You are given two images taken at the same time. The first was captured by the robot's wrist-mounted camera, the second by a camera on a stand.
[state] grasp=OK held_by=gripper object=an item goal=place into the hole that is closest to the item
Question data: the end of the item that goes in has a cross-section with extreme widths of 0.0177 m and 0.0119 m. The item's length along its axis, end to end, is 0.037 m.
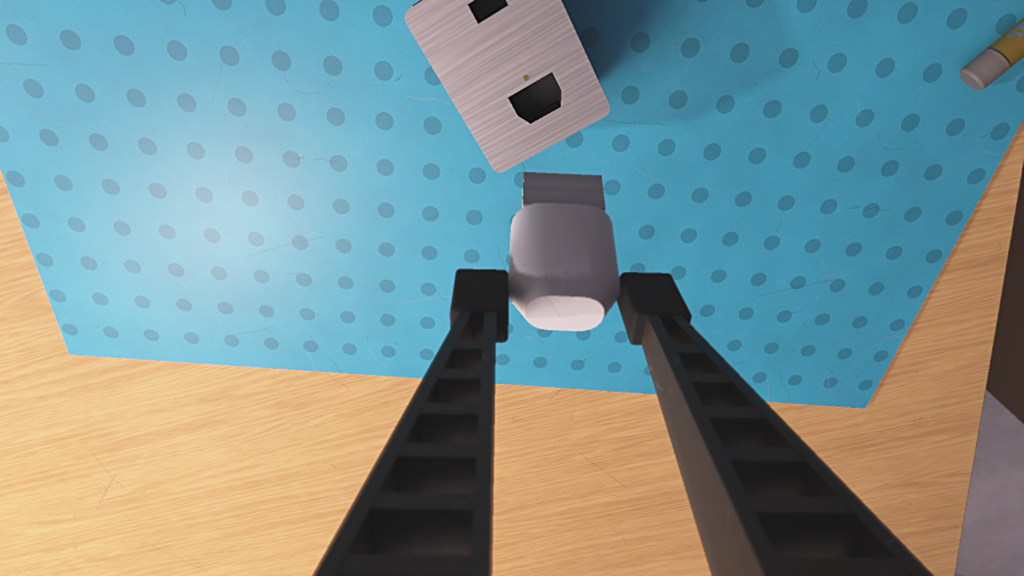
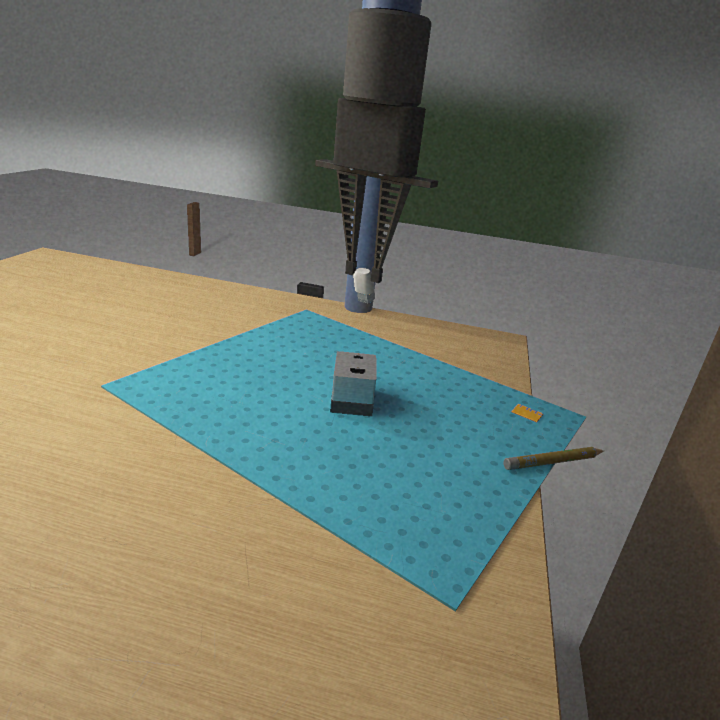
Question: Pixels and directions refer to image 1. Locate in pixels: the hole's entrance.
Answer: x=537, y=100

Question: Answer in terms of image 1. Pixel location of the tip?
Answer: x=560, y=193

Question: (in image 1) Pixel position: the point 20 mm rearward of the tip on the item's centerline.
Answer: x=562, y=253

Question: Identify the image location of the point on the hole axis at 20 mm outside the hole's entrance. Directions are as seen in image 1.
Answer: x=540, y=113

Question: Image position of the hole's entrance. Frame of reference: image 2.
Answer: x=357, y=371

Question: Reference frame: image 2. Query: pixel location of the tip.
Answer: x=365, y=299

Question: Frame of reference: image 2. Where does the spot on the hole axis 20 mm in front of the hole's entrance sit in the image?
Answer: x=359, y=356

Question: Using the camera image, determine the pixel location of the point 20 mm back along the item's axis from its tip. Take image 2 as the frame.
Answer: x=364, y=284

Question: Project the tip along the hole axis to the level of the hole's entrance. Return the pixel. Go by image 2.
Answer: x=357, y=371

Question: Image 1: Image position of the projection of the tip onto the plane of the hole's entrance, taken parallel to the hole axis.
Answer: x=539, y=102

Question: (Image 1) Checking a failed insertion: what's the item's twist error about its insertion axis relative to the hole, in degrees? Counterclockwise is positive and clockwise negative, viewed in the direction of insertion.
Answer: -31°

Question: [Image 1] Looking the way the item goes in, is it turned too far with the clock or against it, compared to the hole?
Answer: With it

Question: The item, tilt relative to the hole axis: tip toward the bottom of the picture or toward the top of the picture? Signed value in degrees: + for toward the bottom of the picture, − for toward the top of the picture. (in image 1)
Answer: -17

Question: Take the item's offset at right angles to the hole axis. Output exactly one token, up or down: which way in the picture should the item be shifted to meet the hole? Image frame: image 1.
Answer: up

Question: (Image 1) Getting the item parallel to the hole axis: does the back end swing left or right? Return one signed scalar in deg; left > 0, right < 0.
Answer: -3

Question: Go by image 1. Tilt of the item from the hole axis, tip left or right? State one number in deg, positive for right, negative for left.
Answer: +3
